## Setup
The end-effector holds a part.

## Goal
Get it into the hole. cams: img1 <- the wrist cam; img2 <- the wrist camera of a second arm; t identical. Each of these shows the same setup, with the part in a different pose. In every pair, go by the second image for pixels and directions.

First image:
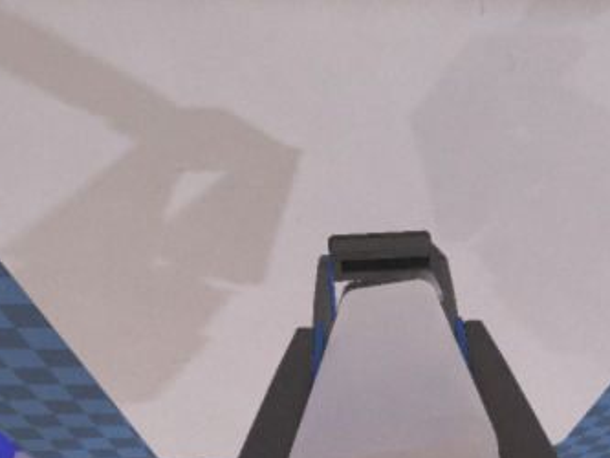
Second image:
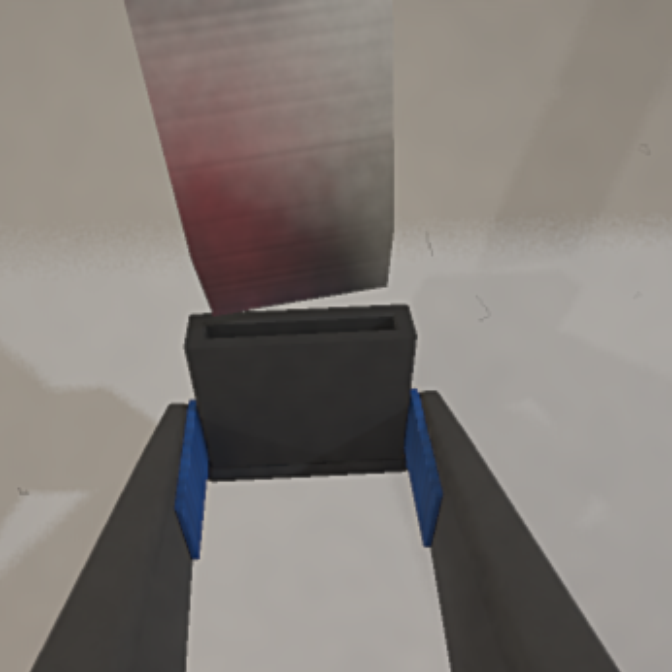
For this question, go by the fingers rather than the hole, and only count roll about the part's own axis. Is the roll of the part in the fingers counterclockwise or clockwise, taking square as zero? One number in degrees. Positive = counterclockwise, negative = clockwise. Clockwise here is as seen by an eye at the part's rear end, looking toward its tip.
7
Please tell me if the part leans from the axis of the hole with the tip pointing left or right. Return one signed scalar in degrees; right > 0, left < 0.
4
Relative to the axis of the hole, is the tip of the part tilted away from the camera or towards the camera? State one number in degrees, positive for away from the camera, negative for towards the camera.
-3
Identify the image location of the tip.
x=300, y=300
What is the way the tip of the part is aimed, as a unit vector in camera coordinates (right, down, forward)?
[0.10, 0.71, 0.69]

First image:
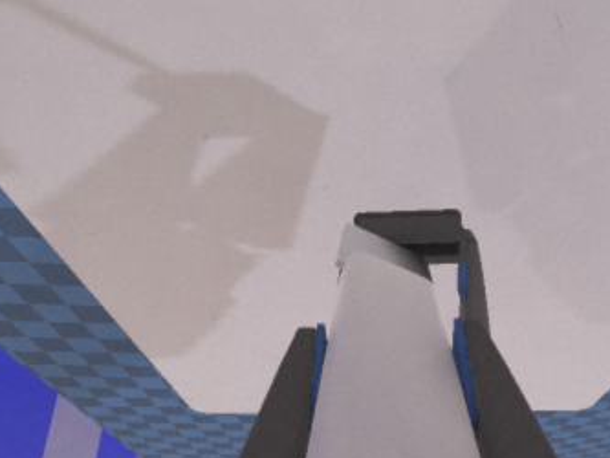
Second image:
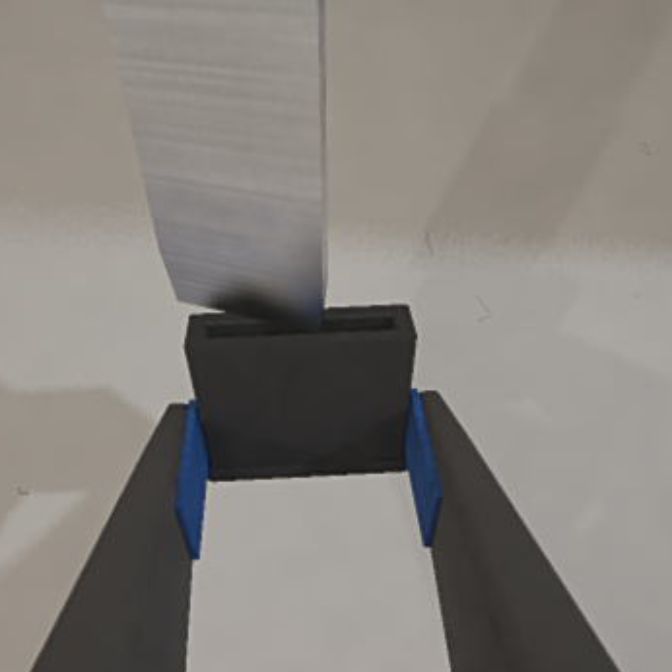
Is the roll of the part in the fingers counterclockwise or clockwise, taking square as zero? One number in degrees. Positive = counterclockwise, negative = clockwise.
-26
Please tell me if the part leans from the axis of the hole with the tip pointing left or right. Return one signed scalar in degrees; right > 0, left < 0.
0
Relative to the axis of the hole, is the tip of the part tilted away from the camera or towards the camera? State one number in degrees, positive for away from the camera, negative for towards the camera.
0
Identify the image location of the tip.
x=246, y=315
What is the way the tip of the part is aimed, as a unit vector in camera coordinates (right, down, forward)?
[0.02, 0.69, 0.73]

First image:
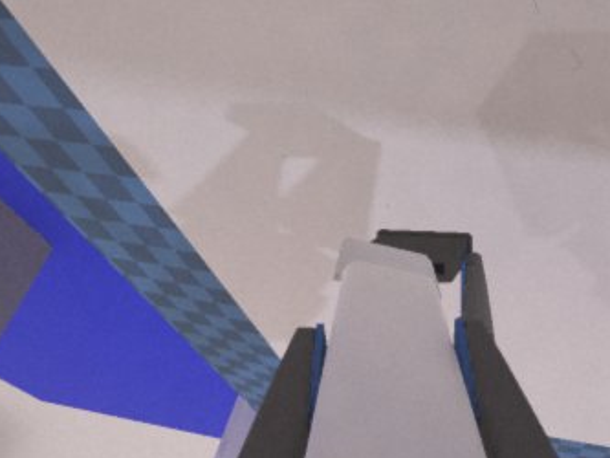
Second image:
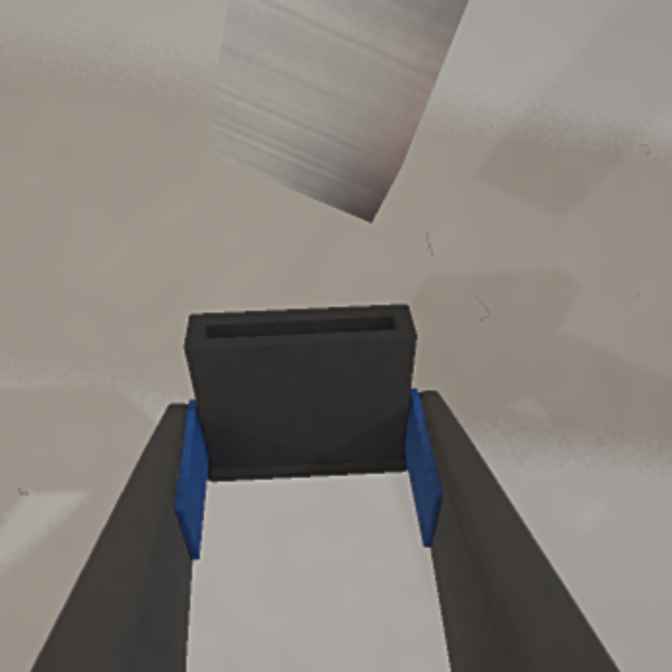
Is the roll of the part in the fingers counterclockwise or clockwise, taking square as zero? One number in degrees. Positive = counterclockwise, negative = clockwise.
-15
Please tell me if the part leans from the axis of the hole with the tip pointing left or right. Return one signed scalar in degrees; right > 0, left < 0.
-19
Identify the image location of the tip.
x=292, y=188
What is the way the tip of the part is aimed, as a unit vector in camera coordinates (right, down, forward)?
[-0.31, 0.66, 0.68]

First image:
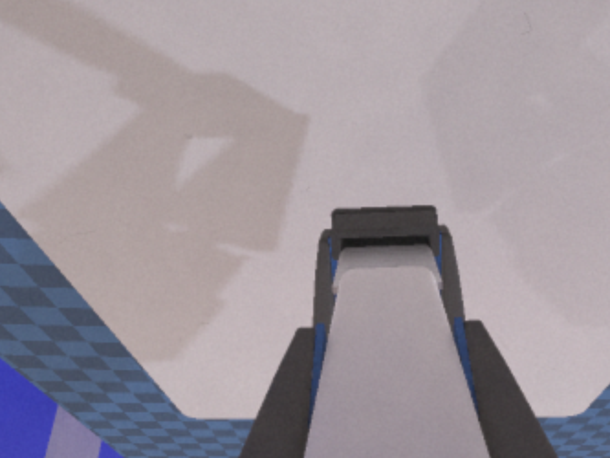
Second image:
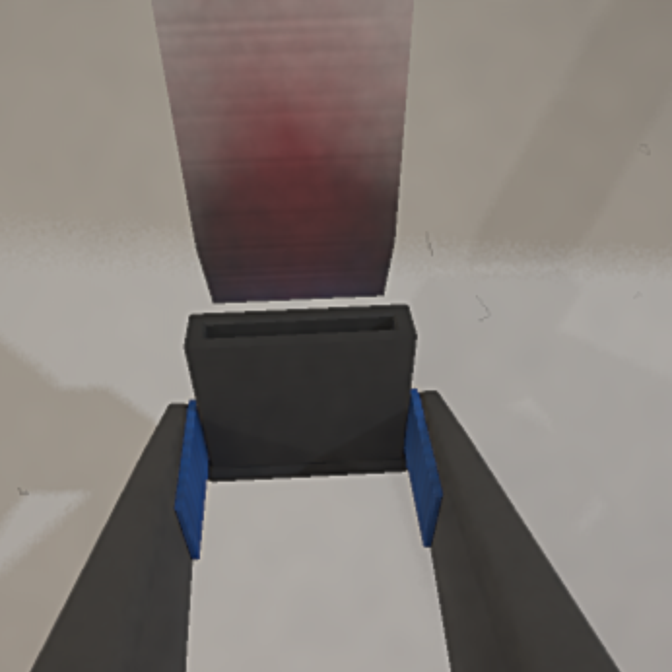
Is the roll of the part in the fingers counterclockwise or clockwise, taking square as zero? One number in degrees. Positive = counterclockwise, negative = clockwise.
0
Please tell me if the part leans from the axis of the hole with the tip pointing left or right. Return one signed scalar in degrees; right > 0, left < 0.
0
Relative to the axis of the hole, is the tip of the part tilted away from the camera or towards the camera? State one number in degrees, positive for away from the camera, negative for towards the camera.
0
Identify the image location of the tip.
x=298, y=298
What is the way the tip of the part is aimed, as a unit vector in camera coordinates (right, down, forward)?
[0.02, 0.69, 0.73]

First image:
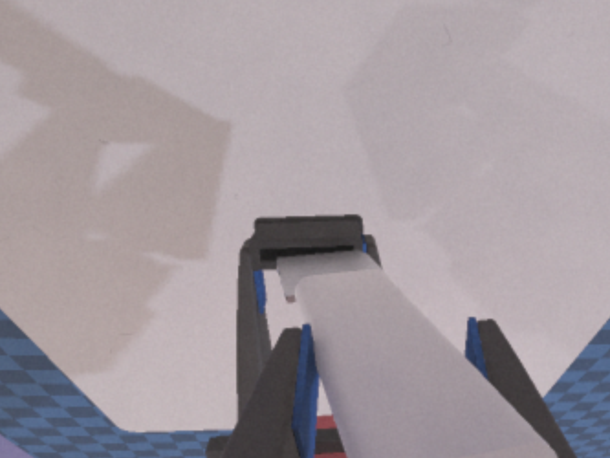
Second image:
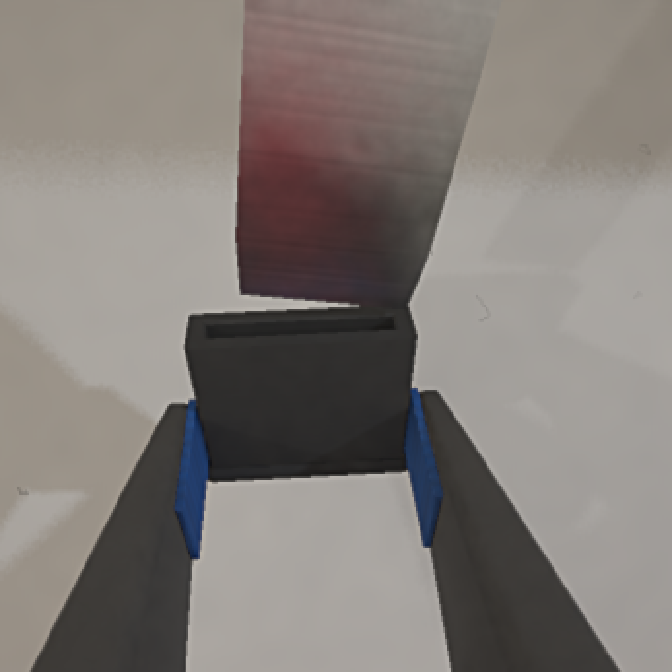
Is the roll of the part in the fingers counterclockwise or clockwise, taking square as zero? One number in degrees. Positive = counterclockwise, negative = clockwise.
0
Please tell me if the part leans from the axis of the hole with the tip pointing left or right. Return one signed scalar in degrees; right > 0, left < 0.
-9
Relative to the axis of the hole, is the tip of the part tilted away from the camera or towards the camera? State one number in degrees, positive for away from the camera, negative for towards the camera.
-1
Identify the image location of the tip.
x=324, y=300
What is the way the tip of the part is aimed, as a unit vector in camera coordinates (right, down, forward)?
[-0.14, 0.70, 0.70]

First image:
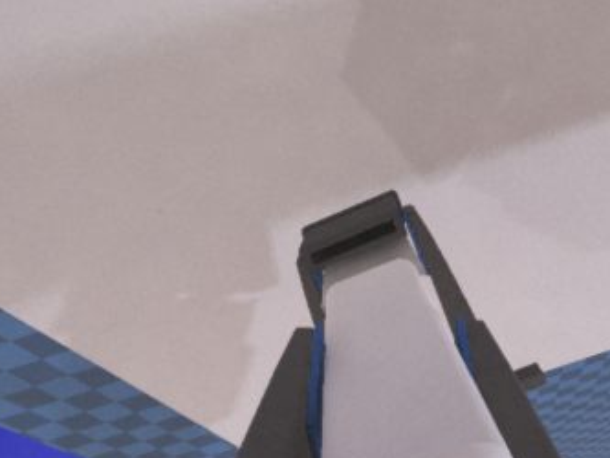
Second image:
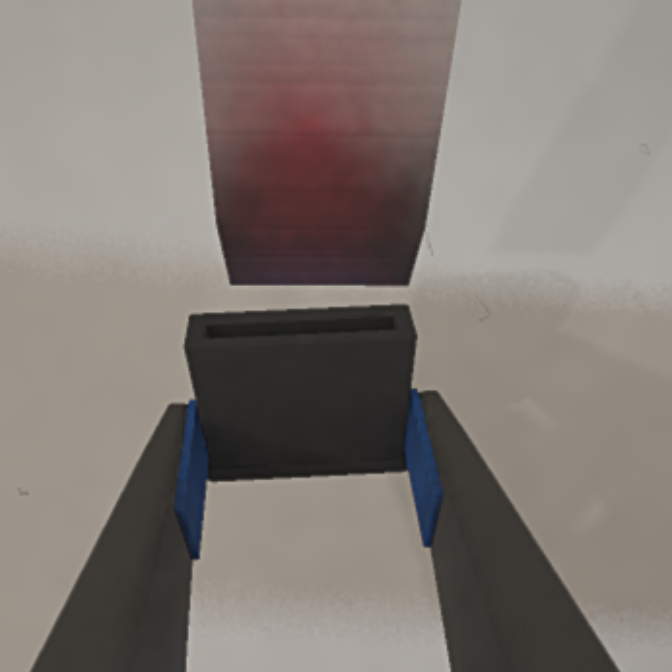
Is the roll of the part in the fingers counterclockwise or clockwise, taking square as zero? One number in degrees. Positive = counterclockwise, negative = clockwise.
19
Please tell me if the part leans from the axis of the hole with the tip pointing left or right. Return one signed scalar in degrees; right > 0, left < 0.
-2
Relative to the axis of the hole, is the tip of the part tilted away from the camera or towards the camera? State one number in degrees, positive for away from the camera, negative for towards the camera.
0
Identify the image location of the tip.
x=319, y=284
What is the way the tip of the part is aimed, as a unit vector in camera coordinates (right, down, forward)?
[-0.02, 0.68, 0.73]
